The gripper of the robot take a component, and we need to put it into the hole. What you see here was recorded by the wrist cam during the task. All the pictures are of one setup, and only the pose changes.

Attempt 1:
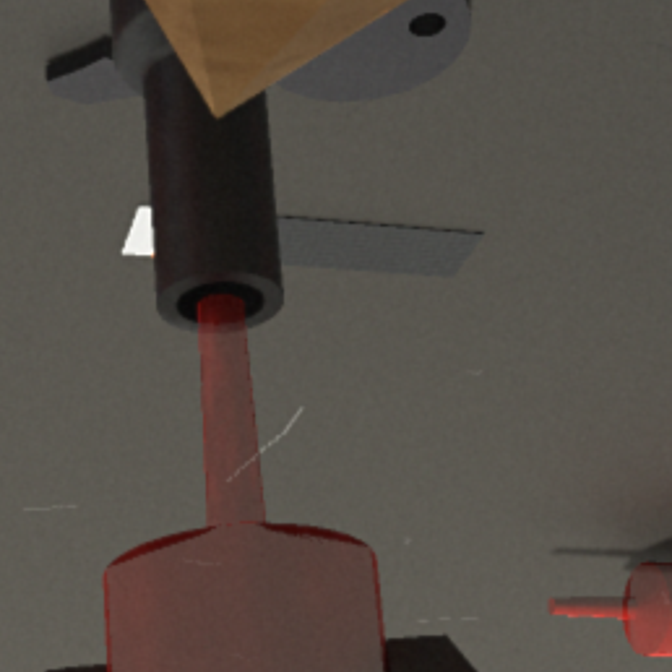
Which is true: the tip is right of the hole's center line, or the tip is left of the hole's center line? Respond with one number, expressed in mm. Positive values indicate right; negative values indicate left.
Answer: 0.0
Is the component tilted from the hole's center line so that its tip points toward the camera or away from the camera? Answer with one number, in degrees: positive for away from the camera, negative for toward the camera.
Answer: 0.0

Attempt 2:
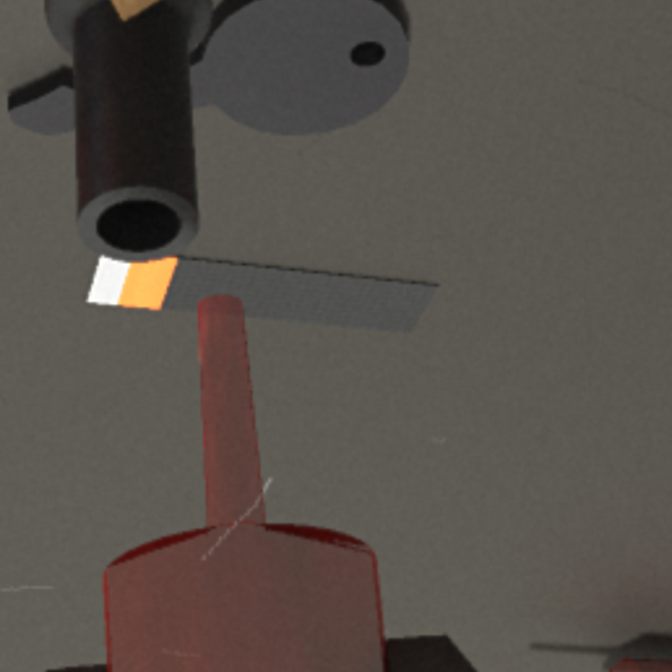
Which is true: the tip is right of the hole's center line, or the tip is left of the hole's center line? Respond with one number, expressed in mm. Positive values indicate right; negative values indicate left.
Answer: 5.8
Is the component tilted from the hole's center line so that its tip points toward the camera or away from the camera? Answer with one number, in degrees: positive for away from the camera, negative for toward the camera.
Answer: -6.9

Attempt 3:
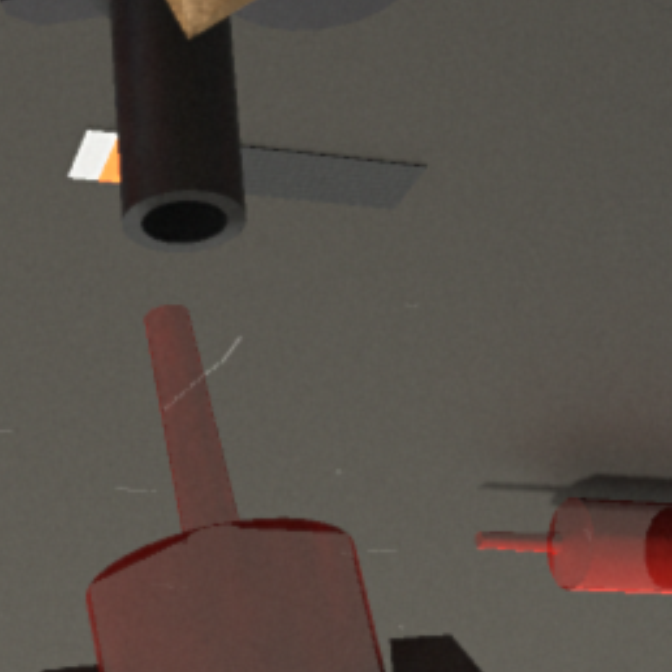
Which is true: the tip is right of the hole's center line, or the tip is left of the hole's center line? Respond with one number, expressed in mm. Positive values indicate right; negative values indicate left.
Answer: -1.8
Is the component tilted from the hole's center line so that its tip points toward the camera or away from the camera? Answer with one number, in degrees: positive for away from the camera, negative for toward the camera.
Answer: 3.6

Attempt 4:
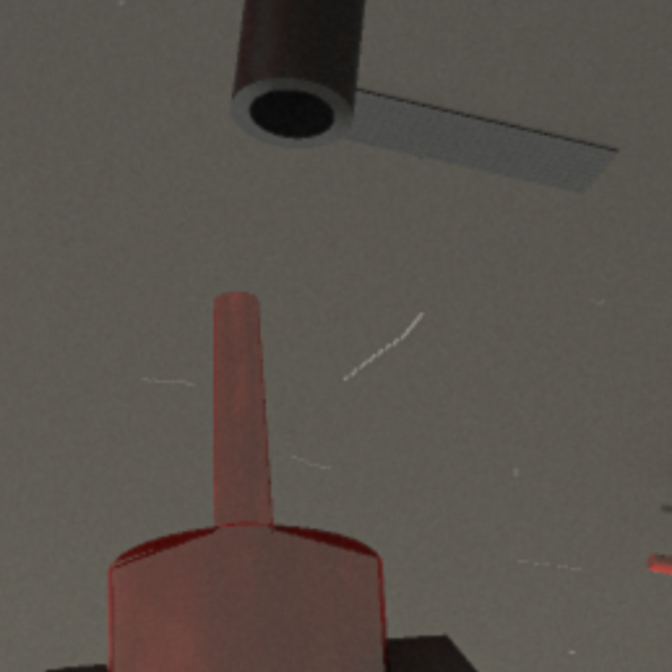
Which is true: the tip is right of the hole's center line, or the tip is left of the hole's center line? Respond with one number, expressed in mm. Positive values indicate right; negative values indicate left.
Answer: -2.5
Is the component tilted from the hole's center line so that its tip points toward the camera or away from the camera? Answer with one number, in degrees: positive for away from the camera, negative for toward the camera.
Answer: 0.9

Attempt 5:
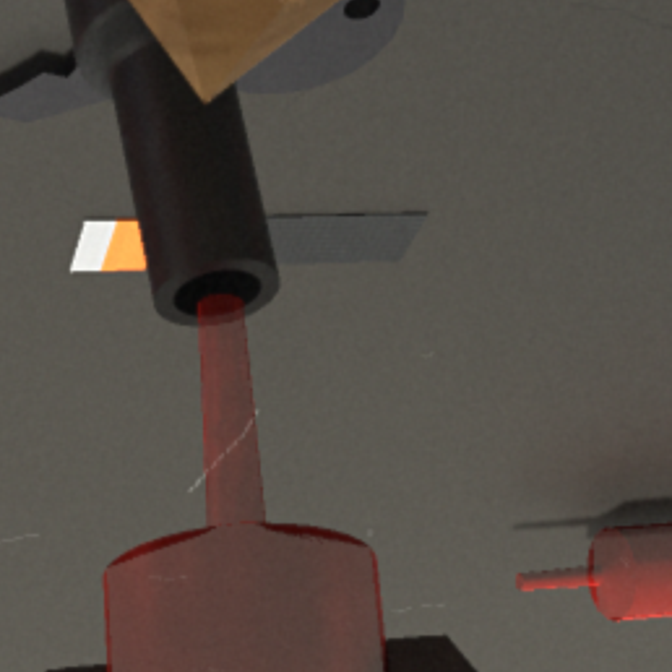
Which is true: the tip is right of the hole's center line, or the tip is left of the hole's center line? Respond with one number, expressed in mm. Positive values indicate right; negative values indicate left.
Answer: 0.1
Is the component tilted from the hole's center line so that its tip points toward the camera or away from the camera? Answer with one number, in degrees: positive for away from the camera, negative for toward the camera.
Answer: 0.0

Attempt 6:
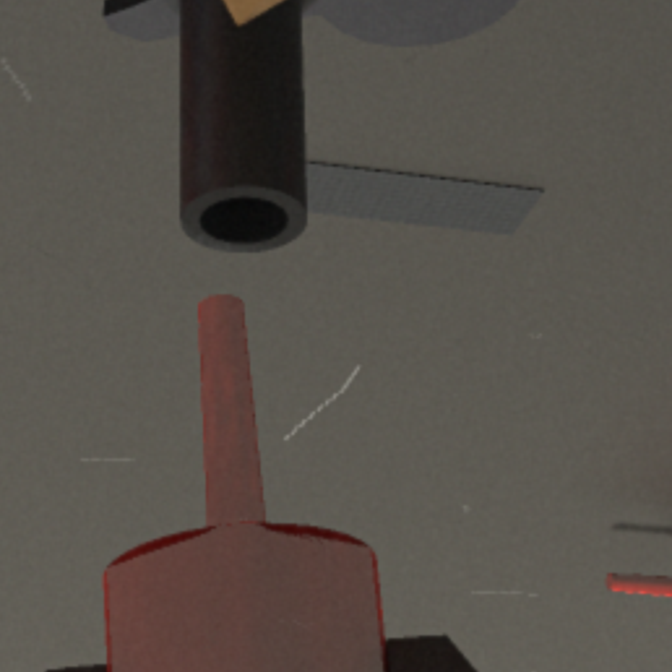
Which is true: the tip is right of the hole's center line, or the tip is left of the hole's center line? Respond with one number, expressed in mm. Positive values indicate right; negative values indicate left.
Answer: -1.8
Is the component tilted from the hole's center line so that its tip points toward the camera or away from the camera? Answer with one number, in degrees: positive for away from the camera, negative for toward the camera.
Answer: 0.3
